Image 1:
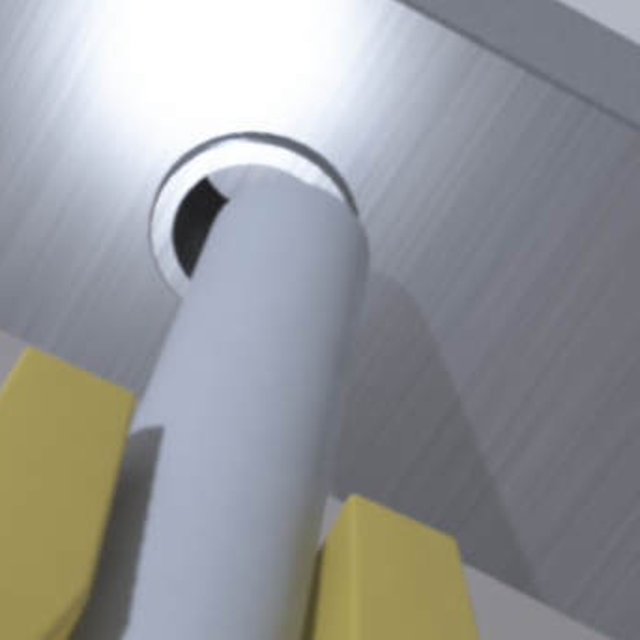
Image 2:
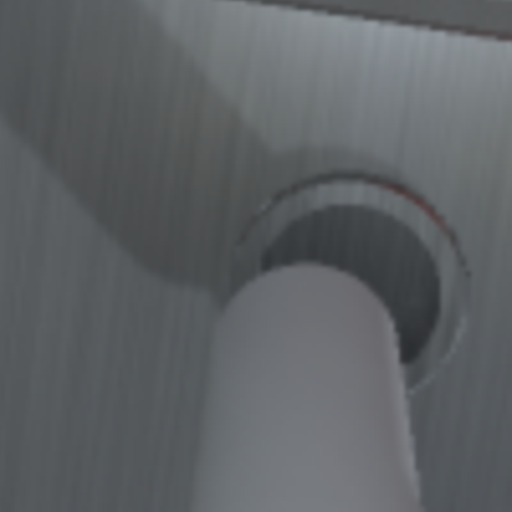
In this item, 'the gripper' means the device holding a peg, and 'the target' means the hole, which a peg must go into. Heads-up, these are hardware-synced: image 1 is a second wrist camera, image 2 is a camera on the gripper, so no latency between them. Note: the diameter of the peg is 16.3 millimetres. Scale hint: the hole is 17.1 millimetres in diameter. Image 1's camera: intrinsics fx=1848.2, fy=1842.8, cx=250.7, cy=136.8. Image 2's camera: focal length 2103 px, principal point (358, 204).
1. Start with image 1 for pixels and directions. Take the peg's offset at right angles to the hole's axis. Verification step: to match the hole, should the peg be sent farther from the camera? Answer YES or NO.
YES
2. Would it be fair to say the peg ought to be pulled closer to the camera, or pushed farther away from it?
pushed
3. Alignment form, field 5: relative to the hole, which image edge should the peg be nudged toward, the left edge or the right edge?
Left edge
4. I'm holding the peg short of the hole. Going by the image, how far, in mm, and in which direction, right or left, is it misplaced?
4.0 mm, right
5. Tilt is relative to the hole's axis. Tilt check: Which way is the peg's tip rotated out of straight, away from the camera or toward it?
The tip is rotated 1.9° away from the camera.
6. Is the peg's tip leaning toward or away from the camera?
It's leaning away from the camera.
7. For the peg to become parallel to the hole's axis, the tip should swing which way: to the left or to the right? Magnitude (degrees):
3.1° left
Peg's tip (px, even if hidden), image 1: (289, 251)
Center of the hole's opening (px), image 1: (252, 237)
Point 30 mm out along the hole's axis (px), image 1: (223, 381)
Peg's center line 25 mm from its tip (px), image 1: (257, 364)
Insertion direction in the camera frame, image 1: [0.09, -0.38, 0.92]
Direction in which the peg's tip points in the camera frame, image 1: [0.13, -0.34, 0.93]
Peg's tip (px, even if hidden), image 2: (305, 350)
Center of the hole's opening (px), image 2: (347, 295)
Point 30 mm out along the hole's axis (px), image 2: (332, 391)
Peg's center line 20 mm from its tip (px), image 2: (305, 424)
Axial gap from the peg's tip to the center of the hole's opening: 6.9 mm
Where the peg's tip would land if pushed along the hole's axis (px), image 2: (310, 329)
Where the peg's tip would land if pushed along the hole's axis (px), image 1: (294, 223)
